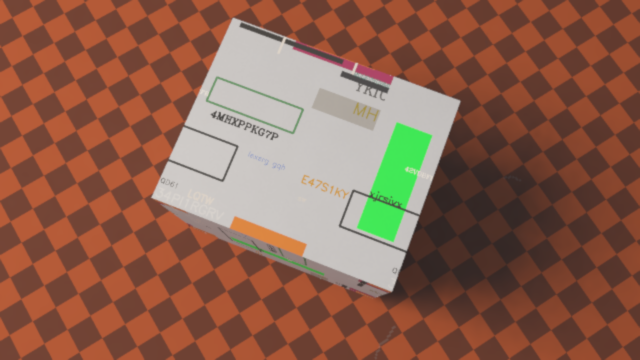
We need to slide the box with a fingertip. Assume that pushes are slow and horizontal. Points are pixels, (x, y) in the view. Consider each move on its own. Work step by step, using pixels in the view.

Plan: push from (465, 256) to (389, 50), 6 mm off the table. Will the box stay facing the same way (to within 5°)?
Center of mass: (309, 172)
Looking along the push, its line passes 45 mm right of the center of mass.
Pushing on the right turns it counterclockwise.
Answer: No

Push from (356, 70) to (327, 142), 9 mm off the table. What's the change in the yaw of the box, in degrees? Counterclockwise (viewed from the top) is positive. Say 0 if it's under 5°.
Center of mass: (309, 172)
The line of the push goes through the center of mass.
That leaves almost no lever to turn it.
Answer: 0
